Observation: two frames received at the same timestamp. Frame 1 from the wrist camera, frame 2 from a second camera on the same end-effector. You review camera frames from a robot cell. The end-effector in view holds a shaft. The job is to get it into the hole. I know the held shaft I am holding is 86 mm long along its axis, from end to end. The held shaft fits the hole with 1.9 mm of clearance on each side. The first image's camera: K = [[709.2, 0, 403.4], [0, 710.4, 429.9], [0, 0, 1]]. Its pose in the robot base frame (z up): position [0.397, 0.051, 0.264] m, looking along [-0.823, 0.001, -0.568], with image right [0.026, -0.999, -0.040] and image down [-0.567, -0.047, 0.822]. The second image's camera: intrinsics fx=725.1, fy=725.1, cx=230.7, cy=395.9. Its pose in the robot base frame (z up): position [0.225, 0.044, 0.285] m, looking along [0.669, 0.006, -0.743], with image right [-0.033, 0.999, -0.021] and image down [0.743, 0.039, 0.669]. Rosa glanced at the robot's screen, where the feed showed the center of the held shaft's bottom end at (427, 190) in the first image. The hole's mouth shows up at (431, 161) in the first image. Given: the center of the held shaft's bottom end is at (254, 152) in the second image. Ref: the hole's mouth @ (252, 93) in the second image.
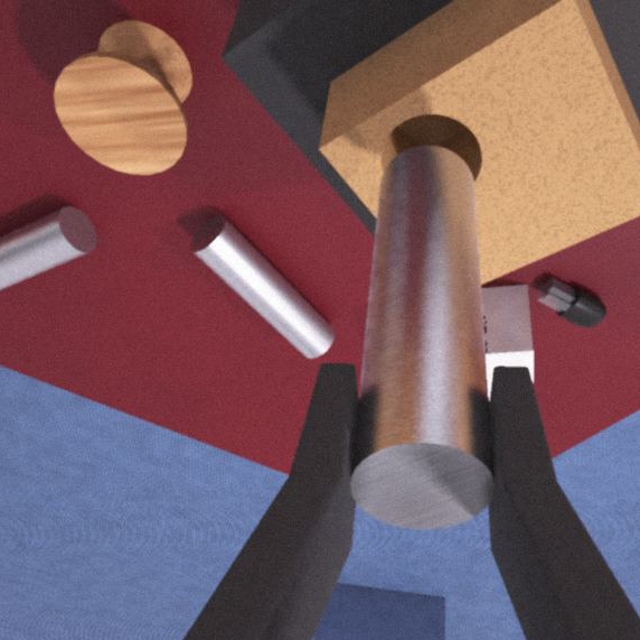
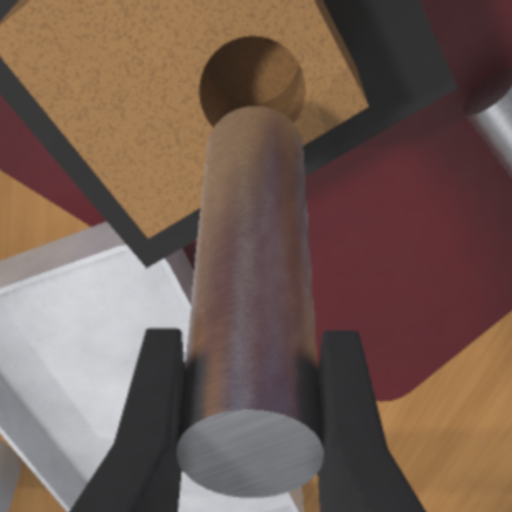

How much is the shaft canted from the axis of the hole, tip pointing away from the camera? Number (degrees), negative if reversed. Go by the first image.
7
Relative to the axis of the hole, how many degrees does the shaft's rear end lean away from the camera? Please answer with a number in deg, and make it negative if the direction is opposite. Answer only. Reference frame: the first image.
-7
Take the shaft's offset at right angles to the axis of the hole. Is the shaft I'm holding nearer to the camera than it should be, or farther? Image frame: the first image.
It's nearer than it should be.
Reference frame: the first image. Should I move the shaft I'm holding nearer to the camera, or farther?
I should move it farther.
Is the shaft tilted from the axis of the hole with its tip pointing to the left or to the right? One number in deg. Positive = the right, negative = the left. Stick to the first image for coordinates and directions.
-1
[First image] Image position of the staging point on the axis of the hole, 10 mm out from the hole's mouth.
(430, 186)
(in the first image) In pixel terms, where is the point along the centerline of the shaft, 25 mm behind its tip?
(426, 254)
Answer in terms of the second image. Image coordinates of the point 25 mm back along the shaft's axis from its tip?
(253, 217)
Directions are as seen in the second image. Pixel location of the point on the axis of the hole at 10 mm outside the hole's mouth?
(252, 108)
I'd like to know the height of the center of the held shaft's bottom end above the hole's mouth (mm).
20.1
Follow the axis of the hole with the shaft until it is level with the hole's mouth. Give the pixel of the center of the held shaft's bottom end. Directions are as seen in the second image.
(254, 118)
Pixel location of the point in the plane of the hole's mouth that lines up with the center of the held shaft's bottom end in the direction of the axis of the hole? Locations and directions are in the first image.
(428, 139)
